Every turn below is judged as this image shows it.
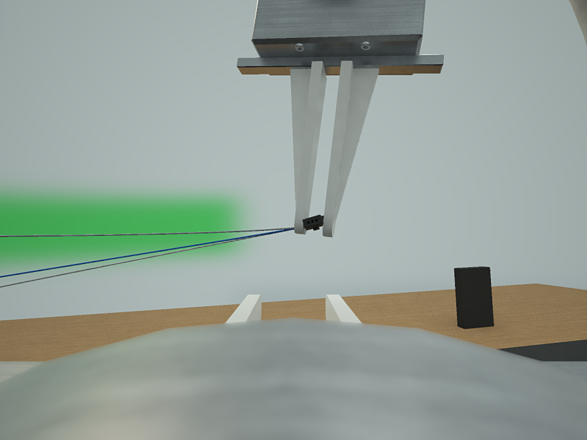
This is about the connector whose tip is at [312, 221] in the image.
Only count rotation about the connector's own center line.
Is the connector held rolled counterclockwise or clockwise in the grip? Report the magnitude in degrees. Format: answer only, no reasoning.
Counterclockwise, 22°
